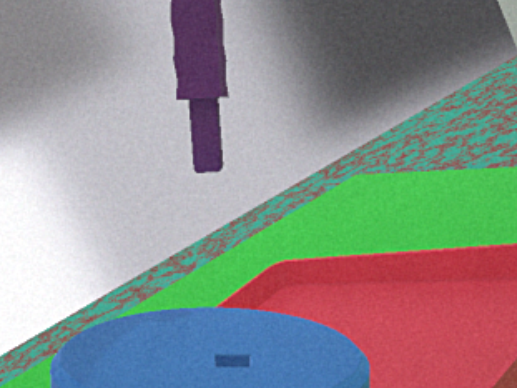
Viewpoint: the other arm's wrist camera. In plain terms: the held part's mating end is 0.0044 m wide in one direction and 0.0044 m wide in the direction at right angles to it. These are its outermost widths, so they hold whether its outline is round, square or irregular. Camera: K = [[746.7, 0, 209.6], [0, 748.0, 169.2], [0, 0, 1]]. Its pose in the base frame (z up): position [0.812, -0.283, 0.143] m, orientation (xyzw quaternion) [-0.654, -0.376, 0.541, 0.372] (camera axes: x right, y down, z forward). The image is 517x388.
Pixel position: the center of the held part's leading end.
(209, 171)
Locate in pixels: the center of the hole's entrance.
(233, 360)
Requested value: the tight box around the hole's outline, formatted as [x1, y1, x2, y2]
[215, 354, 252, 366]
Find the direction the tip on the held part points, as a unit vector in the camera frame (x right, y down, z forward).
[0.07, 0.99, 0.08]
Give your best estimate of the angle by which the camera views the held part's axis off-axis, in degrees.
85.2 degrees
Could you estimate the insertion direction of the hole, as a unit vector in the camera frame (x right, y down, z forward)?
[0.00, 1.00, 0.09]
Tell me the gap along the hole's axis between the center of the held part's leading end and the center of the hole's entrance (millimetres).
24.4 mm
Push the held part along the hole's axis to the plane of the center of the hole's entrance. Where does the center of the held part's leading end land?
(209, 318)
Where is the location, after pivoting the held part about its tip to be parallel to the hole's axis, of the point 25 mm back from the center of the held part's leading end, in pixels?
(209, 15)
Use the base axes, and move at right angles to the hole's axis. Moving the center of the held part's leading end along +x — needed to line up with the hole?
yes
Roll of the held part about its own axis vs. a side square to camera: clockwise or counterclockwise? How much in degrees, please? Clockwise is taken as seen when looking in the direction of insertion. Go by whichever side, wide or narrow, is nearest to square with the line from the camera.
Hard to tell from this view: somewhere between 33.0 degrees clockwise and 4.0 degrees clockwise. I'd look again from closer, or from another side.
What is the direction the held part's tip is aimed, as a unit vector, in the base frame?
[0.02, -0.37, -0.93]
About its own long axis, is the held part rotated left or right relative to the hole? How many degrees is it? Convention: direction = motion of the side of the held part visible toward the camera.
Unclear from this view: somewhere between 31.0 degrees left and 2.0 degrees left. A closer look or another angle would help.
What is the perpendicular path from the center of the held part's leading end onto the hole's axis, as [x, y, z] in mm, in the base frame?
[20.4, 0.7, -0.3]
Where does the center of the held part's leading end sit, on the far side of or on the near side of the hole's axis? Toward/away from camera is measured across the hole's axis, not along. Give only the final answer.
far side
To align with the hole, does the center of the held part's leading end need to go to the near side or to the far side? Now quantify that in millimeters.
near side, 20.1 mm
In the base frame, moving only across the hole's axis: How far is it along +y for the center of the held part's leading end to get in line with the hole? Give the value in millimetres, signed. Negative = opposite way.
0.7
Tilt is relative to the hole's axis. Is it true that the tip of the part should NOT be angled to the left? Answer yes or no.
no
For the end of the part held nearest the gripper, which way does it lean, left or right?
left
